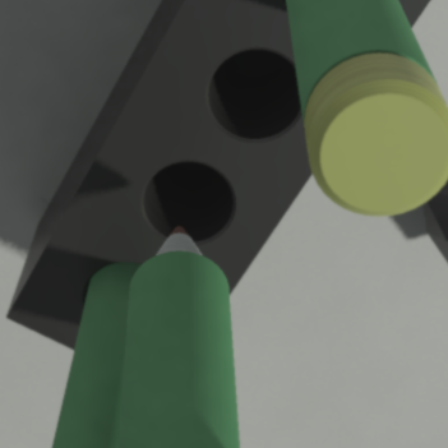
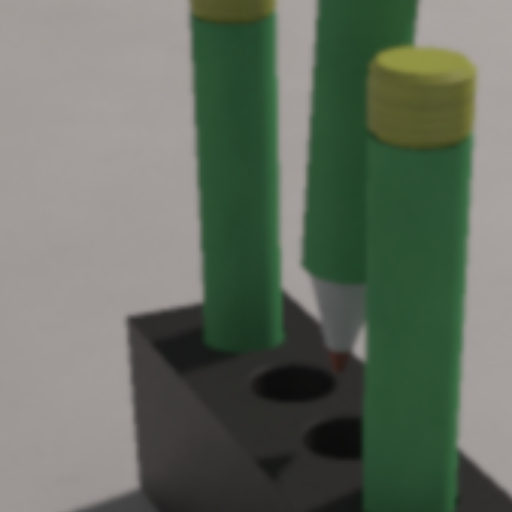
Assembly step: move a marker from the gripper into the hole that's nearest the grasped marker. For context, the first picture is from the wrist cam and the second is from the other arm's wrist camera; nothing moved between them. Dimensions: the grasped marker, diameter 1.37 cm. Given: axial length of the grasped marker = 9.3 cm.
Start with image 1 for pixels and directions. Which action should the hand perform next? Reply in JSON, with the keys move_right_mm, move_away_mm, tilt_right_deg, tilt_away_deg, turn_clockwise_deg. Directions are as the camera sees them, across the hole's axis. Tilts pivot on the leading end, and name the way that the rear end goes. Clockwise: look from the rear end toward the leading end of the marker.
{"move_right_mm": 1.0, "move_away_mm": 1.0, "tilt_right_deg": -3, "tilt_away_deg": -3, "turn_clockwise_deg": 0}
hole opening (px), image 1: (188, 204)
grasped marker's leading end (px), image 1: (179, 230)
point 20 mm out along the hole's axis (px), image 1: (183, 265)
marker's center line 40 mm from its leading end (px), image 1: (179, 400)
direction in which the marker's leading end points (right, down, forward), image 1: [0.00, -0.54, 0.84]
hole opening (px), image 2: (347, 436)
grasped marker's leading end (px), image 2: (338, 371)
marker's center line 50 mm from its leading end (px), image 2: (364, 37)
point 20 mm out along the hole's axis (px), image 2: (348, 319)
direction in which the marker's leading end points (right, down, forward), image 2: [-0.09, 0.82, 0.57]
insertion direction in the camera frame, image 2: [-0.02, 0.82, 0.58]
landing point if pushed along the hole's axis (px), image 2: (338, 437)
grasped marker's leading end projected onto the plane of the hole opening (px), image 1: (182, 197)
